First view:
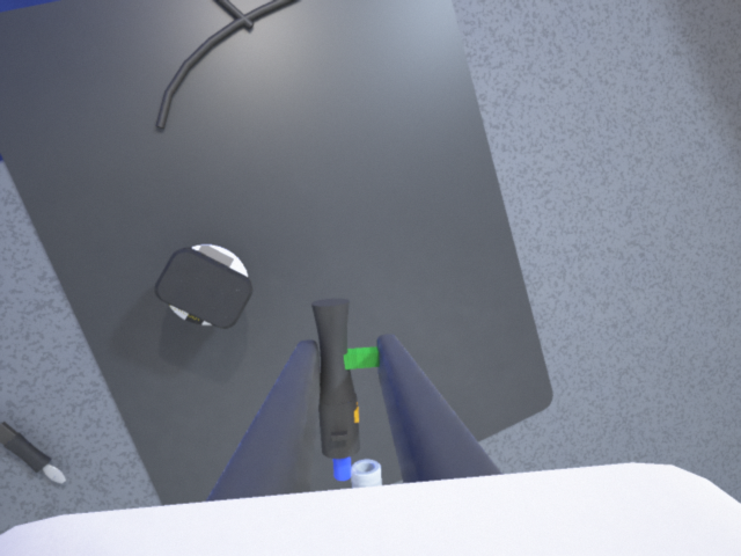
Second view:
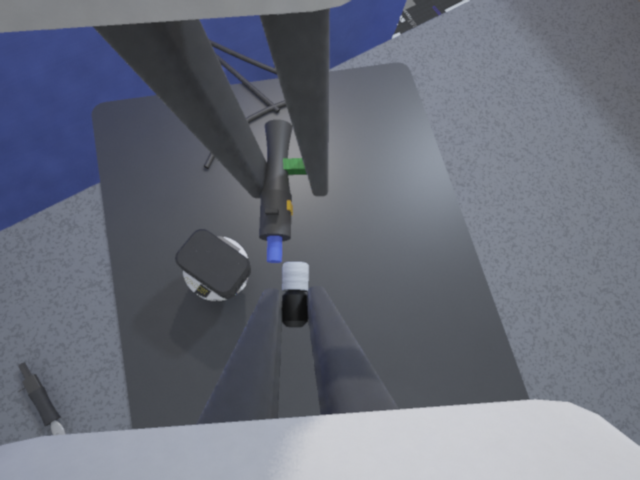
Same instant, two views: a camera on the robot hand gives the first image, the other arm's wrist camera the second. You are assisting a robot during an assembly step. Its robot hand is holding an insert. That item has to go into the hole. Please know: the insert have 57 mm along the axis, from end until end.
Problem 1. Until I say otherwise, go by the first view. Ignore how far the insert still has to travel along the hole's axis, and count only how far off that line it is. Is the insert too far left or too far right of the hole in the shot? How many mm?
Left, 7.6 mm

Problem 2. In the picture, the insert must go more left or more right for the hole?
More right

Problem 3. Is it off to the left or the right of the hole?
left

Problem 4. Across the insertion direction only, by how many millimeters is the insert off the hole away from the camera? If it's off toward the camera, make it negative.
-4.5 mm

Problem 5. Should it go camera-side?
No.
